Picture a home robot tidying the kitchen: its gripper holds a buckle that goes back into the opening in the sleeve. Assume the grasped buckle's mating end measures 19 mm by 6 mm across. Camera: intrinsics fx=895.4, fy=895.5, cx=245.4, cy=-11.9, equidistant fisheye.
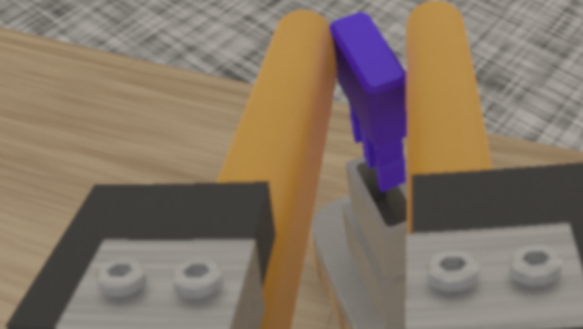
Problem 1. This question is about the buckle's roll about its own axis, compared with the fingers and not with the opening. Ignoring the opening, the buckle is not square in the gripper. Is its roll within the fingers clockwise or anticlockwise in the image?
Anticlockwise

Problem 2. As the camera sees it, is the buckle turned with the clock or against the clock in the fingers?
against

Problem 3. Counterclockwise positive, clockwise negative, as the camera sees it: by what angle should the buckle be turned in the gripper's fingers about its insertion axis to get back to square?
-23°

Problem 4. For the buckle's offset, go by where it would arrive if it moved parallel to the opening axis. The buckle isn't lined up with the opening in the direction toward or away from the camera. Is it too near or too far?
Too far

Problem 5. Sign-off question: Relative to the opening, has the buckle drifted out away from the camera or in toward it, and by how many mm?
Out away from the camera, 2 mm
